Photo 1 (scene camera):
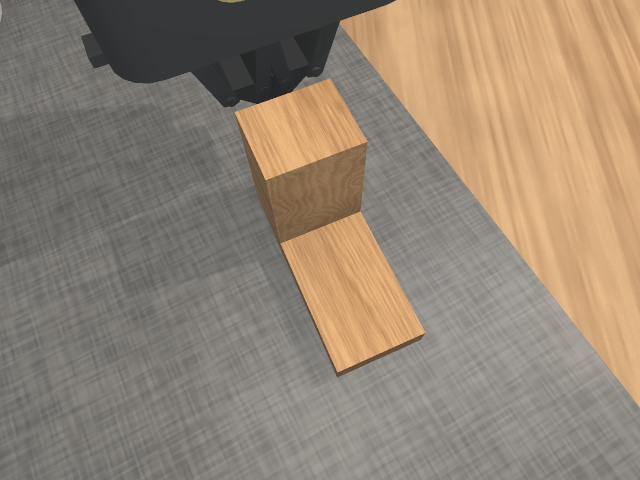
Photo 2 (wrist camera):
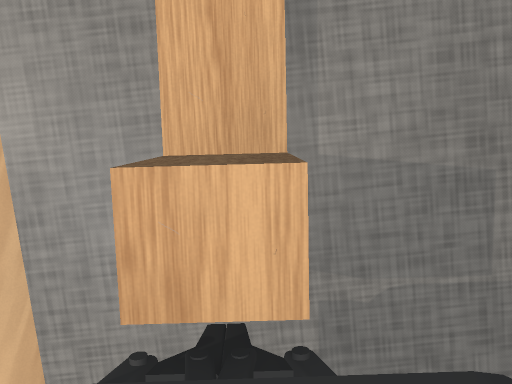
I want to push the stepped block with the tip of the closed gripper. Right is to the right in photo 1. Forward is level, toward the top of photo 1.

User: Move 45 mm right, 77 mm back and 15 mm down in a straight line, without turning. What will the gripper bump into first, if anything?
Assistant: The stepped block
